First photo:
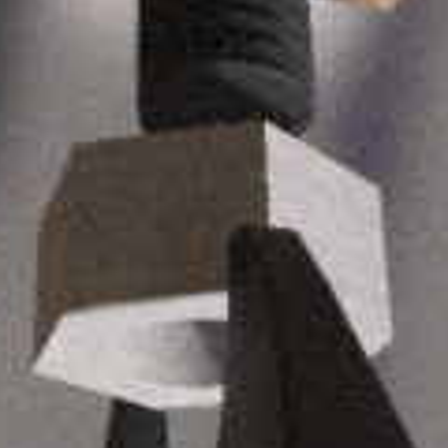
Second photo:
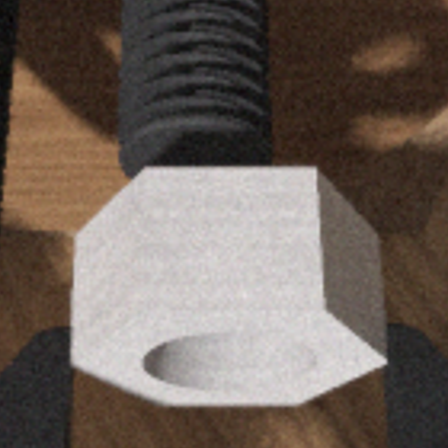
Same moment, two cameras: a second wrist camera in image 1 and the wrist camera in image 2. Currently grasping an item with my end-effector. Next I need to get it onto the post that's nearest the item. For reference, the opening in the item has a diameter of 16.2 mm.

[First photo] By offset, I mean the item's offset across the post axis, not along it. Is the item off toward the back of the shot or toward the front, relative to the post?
Toward the back

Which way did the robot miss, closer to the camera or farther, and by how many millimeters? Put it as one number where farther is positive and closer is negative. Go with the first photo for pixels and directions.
+2 mm
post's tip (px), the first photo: [226, 118]
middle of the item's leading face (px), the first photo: [203, 205]
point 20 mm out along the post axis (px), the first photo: [233, 337]
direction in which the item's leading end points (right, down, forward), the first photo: [-0.01, -0.91, 0.41]
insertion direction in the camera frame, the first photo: [-0.01, -0.91, 0.41]
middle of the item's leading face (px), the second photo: [227, 232]
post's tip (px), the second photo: [195, 164]
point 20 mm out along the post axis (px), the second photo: [196, 353]
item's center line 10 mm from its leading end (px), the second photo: [228, 327]
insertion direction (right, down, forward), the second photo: [-0.02, -0.91, 0.41]
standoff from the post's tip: 7 mm
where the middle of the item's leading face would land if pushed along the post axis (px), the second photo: [225, 171]
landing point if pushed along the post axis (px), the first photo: [202, 134]

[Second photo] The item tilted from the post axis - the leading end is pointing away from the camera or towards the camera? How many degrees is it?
0 degrees

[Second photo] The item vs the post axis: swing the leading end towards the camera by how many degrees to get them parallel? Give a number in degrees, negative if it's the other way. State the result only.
0
